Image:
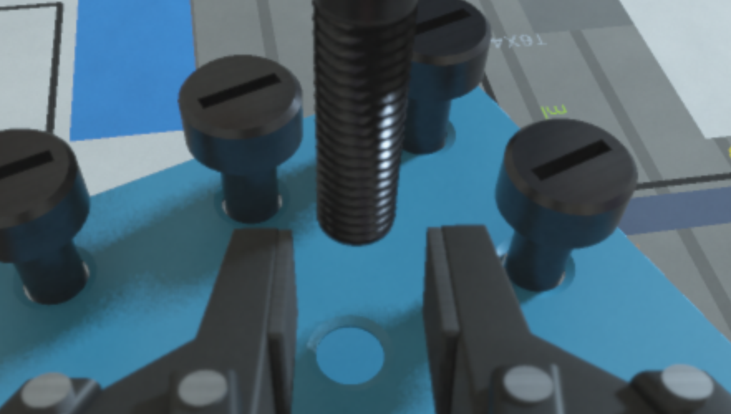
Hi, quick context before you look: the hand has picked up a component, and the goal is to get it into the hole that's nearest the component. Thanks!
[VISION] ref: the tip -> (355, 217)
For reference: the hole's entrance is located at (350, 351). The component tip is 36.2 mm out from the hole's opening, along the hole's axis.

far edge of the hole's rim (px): (351, 322)
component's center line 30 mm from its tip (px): (362, 54)
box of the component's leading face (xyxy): [317, 189, 394, 247]
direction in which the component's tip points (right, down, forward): [-0.01, 0.60, 0.80]
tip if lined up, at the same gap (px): (356, 227)
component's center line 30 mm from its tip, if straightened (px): (363, 55)
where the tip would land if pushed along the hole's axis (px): (349, 342)

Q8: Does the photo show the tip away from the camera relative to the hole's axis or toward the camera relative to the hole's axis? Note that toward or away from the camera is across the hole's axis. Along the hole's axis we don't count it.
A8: away

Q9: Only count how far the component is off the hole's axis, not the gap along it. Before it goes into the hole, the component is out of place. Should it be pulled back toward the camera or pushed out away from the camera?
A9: Pulled back

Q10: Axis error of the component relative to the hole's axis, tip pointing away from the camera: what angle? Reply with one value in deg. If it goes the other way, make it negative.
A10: 0
